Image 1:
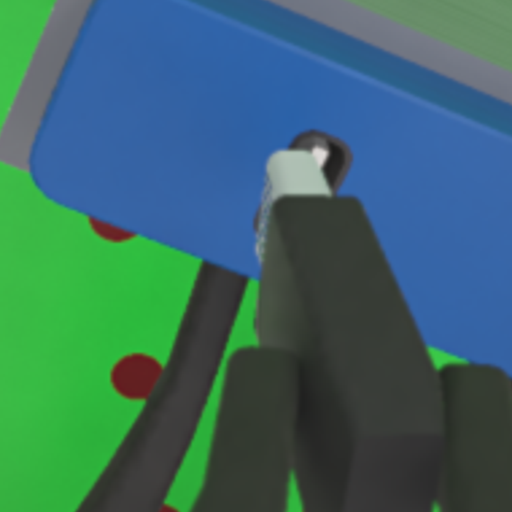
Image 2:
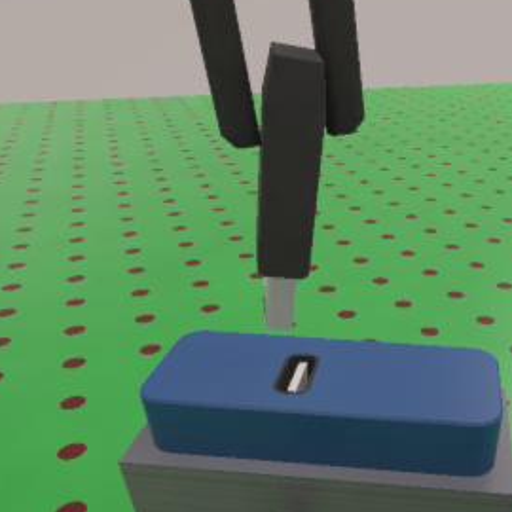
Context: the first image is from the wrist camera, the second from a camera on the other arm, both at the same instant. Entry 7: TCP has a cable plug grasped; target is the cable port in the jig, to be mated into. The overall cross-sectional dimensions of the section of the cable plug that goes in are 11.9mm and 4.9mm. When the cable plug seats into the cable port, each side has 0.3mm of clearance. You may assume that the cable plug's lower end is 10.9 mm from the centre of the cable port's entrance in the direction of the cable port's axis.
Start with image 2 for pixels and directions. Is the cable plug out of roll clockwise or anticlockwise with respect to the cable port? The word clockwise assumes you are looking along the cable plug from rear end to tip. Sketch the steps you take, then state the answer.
Across its tip, its midline runs from (263, 313) to (290, 314)
Matched to the cable port, that would run from (264, 311) to (290, 316)
So it's rolled about 17° anticlockwise
Answer: anticlockwise
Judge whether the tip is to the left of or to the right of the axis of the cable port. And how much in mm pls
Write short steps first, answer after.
Tip at (277, 313), cable port at (297, 373)
Gap along the axis ≈ 10.9 mm
Pushed straight in, it lands at (282, 364)
Its miss has a component of 13.3 px to the left
Scale that way ≈ 5.33 px/mm
Offset = 13.3 / 5.33 = 2.5 mm
Answer: left, 2.5 mm
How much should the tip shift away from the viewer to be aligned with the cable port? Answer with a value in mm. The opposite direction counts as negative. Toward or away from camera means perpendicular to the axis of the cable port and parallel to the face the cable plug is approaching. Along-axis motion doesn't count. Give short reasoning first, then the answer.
Image 2: tip at (277, 313), cable port at (297, 373)
Image 1: tip at (286, 204), cable port at (302, 191)
Let g be the gap along the axis, d the offset away from image 2's camera, and s the offset to the right in image 2
s ≈ -2.5 mm
In image 2 it looks 11.0 mm out along the axis: 0.84 g + 0.54 d + 0.01 s = 11.0
In image 1 it looks 1.1 mm out along the axis: 0.43 g - 0.88 d + 0.2 s = 1.1
Solving: g = 10.9 mm, d = 3.5 mm
Answer: -3.5
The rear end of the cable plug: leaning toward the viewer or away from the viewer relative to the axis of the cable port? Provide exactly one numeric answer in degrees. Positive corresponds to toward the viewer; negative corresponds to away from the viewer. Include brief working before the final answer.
If it were straight, the cable plug would be seen about 63° from end-on
It's seen about 60° from end-on
Its rear end leans 63 - 60 = 3° toward the viewer, so its tip points away from the viewer
Answer: 3
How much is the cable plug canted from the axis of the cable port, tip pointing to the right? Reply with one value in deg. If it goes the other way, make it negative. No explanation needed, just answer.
-9
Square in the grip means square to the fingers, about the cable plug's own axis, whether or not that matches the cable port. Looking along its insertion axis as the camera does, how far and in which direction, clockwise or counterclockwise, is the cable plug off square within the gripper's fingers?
It's 4° clockwise off square in the fingers.
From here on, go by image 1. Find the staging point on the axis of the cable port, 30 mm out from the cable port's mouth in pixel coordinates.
(316, 343)
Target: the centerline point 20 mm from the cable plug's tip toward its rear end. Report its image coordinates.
(327, 323)
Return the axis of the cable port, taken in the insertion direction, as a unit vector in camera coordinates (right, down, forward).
[-0.07, -0.33, 0.94]
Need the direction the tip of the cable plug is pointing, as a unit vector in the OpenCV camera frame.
[-0.21, -0.39, 0.90]
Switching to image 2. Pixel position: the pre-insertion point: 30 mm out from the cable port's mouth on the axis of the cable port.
(282, 214)
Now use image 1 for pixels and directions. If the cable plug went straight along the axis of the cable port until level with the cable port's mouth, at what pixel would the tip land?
(283, 158)
